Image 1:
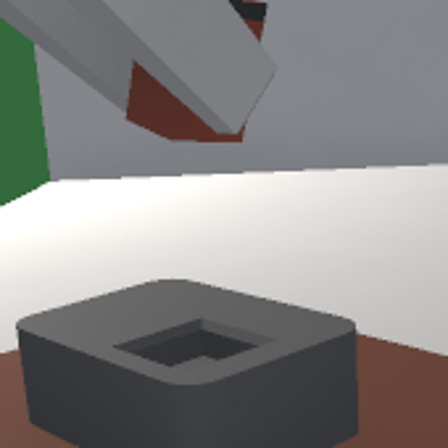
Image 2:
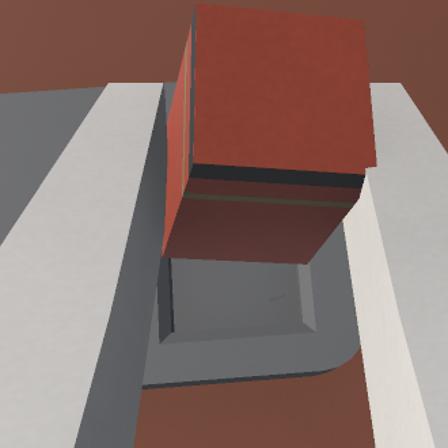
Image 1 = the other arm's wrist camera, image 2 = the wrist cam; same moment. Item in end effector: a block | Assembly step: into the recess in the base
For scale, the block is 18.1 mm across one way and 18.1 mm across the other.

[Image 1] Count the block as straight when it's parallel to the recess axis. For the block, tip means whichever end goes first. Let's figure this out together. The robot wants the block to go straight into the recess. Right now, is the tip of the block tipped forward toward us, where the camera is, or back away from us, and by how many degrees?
Back away from us, 4 degrees.
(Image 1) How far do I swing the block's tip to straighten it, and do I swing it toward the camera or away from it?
4°, toward the camera
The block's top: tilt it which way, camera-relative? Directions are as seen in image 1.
Away from the camera.
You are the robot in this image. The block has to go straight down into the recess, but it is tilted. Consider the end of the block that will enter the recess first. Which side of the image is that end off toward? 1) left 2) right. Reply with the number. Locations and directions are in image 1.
1
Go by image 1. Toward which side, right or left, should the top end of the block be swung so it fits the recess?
left
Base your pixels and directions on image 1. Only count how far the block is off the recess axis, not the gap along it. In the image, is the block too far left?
No
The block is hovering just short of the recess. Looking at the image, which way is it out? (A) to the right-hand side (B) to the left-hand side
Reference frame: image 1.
A
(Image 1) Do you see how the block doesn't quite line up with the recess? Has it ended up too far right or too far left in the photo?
It's ended up too far right.
